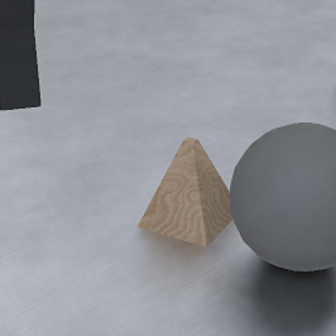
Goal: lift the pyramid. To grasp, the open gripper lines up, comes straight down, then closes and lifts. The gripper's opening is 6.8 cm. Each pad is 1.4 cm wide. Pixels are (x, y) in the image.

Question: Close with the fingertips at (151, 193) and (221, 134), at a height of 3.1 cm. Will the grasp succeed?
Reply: Yes.
